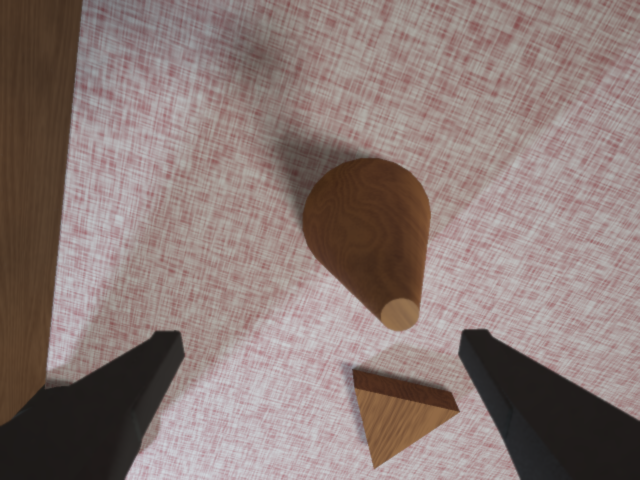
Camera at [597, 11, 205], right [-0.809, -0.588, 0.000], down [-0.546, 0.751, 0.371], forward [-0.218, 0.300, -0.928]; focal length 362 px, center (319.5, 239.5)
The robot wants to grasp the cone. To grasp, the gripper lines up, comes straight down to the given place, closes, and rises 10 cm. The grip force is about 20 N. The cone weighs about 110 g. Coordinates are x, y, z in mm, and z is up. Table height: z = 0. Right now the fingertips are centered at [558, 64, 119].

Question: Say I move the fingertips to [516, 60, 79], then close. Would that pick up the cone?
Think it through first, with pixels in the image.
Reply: Open fingertips: [312, 321] and [504, 320]
Their height above the table: 79 mm
Way in: clear.
The fingers overlap it by 2 mm from their tips.
They only catch its edge, so the first finger pushes it aside.
Answer: No.
